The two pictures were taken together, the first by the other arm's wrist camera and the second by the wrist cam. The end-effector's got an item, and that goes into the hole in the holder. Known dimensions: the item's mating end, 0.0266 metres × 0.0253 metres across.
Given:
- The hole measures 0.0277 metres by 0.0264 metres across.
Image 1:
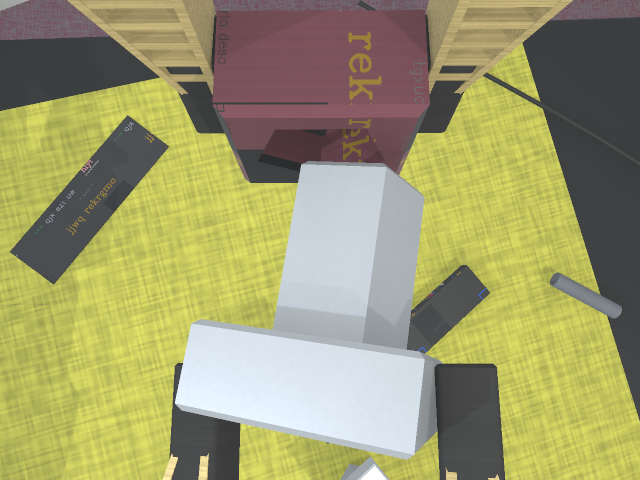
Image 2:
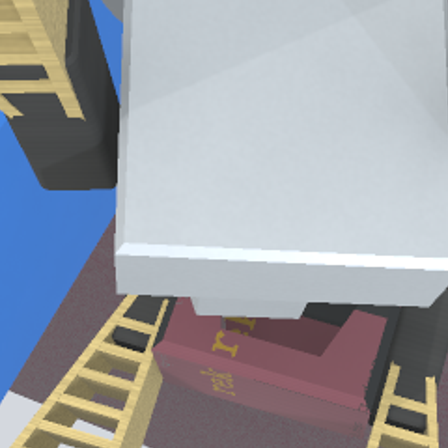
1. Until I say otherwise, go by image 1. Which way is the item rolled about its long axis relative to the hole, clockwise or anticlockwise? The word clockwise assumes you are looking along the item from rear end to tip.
anticlockwise

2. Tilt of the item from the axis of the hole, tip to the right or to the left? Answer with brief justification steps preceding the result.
Tip at (357, 181)
30 mm back along its center line: (336, 327)
If it were straight, that would be at (360, 328)
The difference has a component of 24.3 px to the left
At about 5.18 px/mm, that's 24.3 / 5.18 = 4.7 mm
Its rear end leans asin(4.7 / 30) = 9° that way, so its tip points to the right
Final answer: right

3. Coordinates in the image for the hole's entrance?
(321, 153)

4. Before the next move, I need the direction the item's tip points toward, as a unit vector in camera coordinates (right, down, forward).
[0.15, -0.96, 0.21]

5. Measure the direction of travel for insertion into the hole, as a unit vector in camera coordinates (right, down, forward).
[0.00, -0.98, 0.22]

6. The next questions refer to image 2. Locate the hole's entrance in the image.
(291, 279)

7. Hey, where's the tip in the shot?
(247, 252)

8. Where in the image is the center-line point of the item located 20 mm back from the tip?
(262, 201)

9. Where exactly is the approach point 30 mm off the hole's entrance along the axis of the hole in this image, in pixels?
(292, 195)

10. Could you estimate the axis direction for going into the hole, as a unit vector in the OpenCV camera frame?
[0.01, 0.28, 0.96]

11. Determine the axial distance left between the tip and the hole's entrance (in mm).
6.2

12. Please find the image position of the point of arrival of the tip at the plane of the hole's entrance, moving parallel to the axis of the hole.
(248, 268)

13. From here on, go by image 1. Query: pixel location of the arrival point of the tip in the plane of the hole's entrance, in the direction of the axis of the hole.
(357, 153)

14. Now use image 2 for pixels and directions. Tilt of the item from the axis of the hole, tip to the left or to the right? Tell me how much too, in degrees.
8 degrees left

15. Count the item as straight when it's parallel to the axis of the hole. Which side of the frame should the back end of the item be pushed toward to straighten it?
Left
